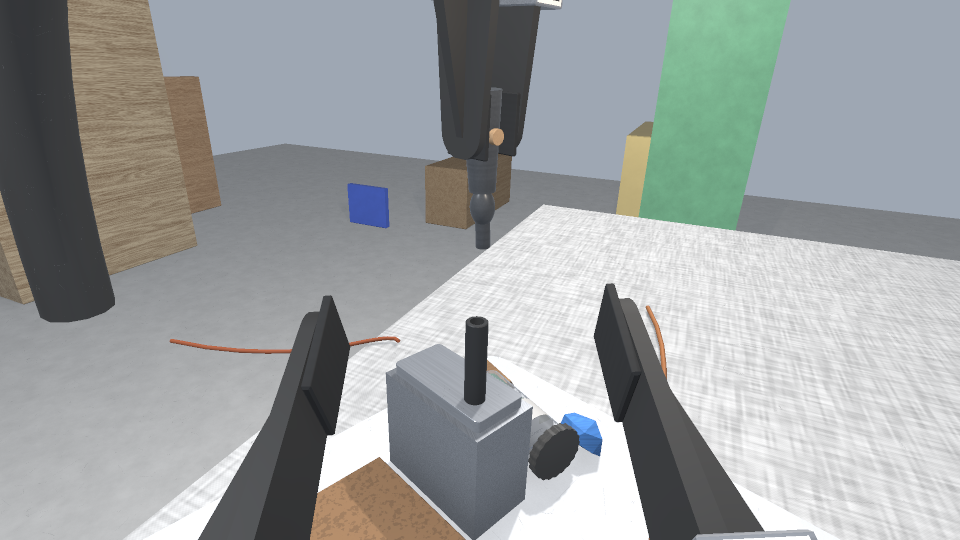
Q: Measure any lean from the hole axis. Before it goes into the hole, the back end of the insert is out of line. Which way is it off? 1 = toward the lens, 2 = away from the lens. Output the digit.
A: 1
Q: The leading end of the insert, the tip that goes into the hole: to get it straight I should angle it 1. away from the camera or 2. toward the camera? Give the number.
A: 2
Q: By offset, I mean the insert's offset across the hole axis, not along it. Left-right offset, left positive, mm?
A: -1.5 mm
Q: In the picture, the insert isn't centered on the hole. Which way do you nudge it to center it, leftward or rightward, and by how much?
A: Leftward, 1.5 mm
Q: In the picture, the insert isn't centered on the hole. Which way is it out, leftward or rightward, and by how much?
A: Rightward, 1.5 mm
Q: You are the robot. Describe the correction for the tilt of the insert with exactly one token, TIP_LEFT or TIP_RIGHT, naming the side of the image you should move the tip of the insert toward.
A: TIP_LEFT
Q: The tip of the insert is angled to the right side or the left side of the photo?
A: It is angled to the right side.
